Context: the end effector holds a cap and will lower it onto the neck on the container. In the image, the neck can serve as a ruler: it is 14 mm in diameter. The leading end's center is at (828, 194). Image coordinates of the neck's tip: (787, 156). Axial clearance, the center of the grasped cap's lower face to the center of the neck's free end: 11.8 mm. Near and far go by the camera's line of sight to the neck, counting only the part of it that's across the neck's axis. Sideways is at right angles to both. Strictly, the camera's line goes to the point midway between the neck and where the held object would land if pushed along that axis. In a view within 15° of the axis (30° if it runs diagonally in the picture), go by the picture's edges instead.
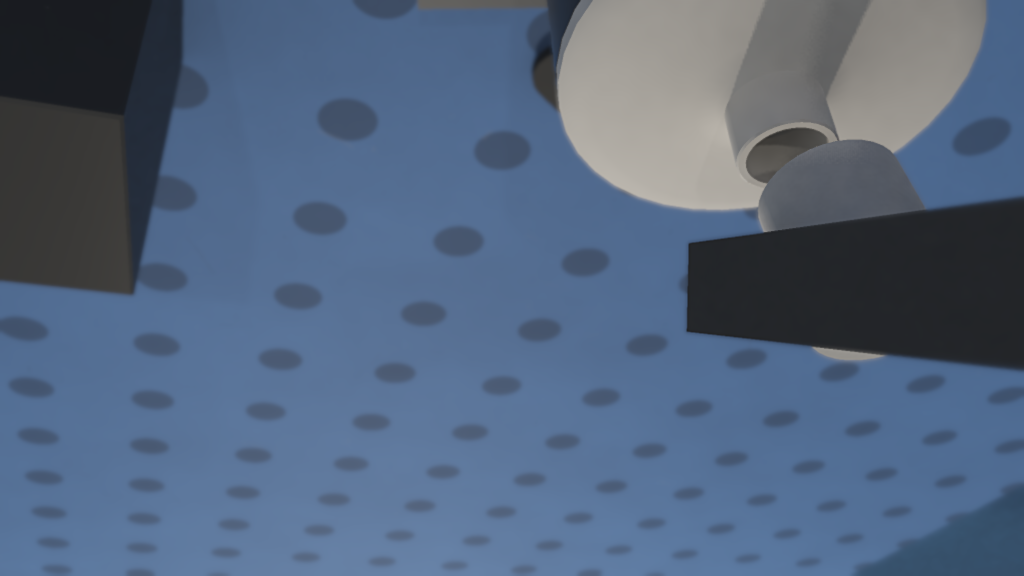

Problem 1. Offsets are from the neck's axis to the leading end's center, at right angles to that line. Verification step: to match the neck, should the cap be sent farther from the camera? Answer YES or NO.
YES
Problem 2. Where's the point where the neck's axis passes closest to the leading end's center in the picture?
(807, 224)
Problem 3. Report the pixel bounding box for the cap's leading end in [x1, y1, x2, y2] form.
[757, 137, 900, 245]
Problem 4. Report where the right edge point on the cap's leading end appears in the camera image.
(900, 167)
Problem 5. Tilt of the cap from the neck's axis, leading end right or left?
Left
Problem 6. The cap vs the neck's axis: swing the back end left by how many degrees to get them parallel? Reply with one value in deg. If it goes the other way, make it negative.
6
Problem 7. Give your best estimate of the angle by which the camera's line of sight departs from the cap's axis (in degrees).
48°
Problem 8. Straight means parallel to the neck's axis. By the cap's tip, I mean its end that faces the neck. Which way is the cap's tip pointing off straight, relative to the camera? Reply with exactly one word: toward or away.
away
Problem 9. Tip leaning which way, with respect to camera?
Away from the camera.
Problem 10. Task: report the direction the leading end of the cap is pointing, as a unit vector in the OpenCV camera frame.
[-0.11, -0.74, 0.66]
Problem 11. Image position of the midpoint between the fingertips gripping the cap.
(839, 291)
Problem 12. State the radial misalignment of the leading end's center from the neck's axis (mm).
6.1 mm
